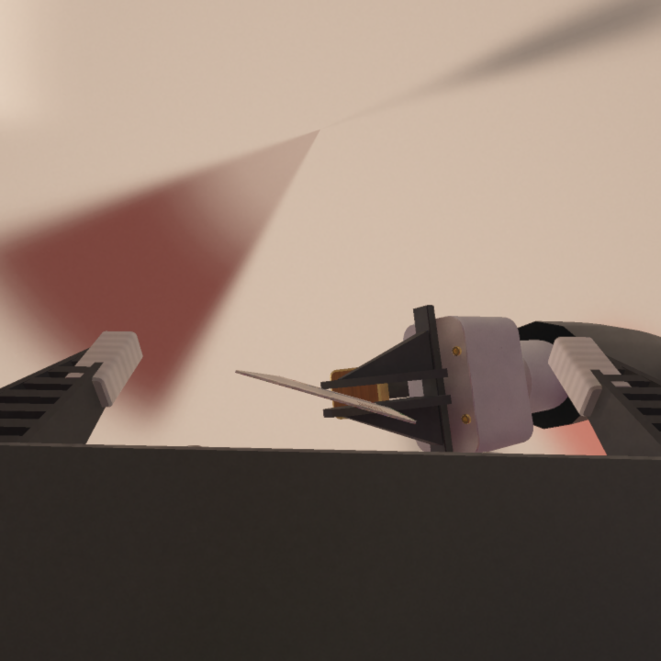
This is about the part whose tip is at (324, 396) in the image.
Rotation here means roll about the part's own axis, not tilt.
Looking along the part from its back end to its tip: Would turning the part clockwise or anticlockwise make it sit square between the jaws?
clockwise
